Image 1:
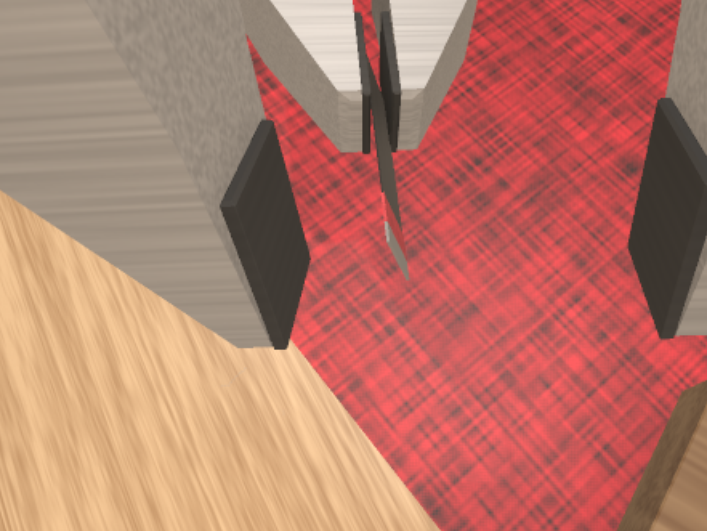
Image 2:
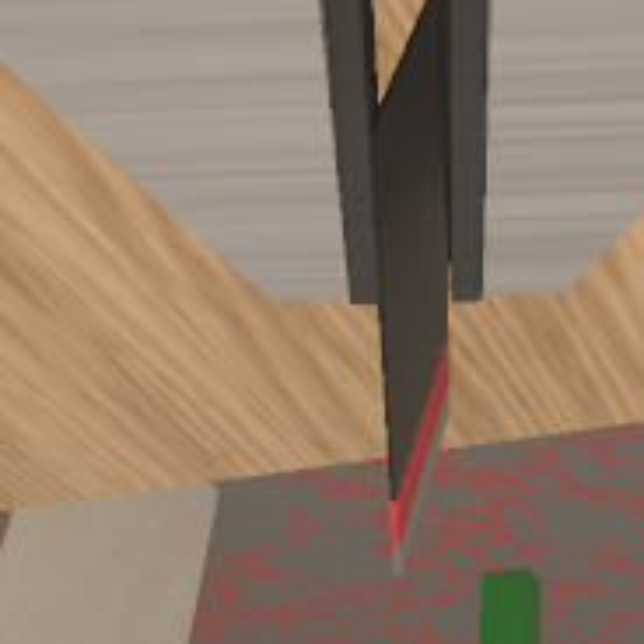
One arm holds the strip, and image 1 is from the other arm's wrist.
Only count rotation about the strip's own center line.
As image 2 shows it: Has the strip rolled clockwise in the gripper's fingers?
Yes

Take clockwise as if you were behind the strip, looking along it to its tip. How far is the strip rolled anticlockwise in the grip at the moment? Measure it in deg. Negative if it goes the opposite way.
-16

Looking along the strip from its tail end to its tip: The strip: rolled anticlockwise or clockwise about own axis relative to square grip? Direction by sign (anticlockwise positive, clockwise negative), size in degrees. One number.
-16

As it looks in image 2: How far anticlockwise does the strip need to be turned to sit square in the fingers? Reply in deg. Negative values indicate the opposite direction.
+16
